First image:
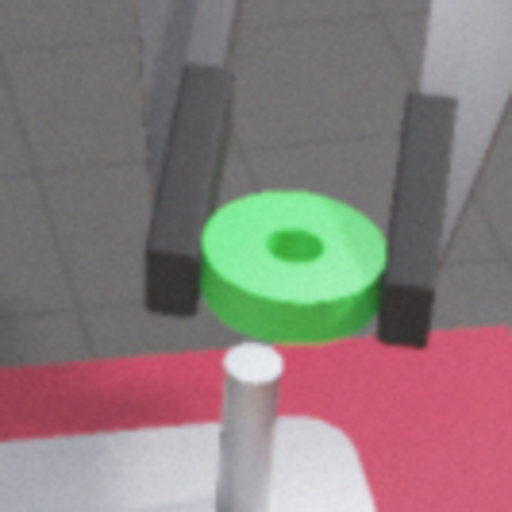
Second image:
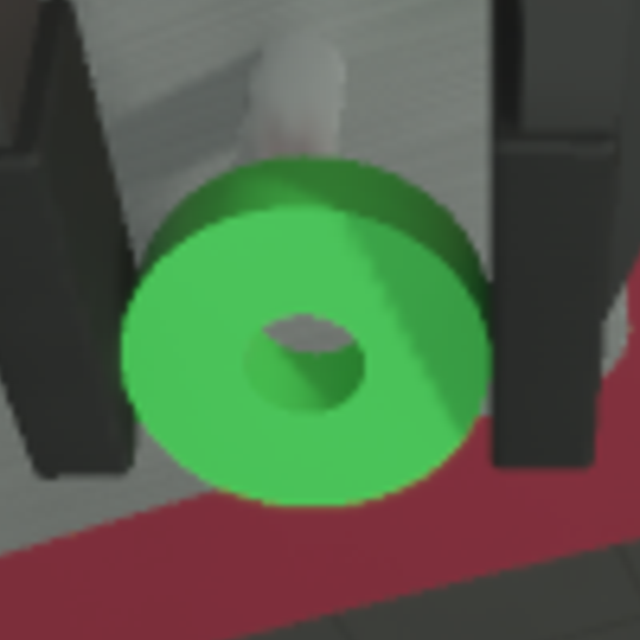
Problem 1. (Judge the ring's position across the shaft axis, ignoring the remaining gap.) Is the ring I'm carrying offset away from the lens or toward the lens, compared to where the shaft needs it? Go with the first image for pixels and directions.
It's offset away from the lens.
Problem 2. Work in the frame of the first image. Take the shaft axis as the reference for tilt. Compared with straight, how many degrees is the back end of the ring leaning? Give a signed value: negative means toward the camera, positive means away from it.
+3°
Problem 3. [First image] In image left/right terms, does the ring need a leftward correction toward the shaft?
Yes
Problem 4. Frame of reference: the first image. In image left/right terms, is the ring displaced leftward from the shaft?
No
